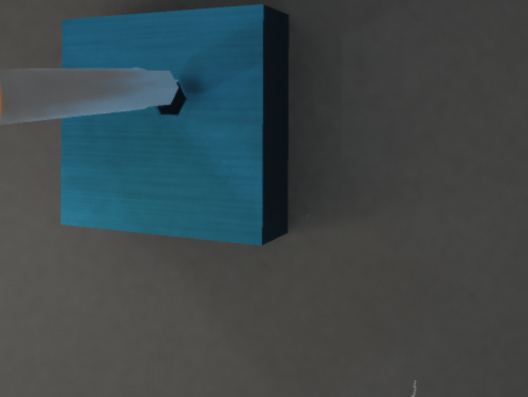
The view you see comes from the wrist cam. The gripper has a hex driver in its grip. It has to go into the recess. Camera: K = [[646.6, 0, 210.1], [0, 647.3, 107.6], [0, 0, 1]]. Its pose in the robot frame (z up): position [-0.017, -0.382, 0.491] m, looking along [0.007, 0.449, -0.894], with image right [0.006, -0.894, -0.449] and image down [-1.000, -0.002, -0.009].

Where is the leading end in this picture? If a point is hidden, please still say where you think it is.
(162, 87)
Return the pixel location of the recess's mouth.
(168, 98)
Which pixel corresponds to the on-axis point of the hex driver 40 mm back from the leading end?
(48, 94)
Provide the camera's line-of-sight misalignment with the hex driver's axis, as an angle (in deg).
31°
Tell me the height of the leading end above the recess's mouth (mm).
6.4 mm
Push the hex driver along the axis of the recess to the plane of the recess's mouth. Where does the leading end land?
(176, 88)
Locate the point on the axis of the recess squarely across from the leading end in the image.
(154, 97)
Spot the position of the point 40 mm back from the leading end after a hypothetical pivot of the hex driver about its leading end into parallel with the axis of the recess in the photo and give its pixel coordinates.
(47, 79)
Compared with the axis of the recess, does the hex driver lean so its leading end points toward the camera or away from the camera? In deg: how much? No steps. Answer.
0°
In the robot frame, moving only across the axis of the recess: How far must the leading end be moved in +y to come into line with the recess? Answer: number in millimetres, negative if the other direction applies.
+2.2
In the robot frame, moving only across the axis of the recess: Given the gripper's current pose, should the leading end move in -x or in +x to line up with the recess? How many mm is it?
-x, 2.4 mm
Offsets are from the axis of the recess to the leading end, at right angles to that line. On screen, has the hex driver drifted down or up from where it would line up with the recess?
Up
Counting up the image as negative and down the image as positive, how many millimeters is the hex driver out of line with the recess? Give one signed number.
-2.5 mm
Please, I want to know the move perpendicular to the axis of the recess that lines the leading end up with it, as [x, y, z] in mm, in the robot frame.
[-2.4, 2.2, 0.0]
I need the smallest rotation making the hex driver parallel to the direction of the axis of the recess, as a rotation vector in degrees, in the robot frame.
[0, 4, 0]
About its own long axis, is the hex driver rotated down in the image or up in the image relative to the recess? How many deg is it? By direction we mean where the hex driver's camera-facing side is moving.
0°
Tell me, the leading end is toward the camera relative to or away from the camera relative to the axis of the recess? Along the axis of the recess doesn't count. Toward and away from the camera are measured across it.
toward
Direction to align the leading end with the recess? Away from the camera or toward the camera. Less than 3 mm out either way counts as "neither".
neither
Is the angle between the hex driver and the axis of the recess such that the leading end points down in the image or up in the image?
up
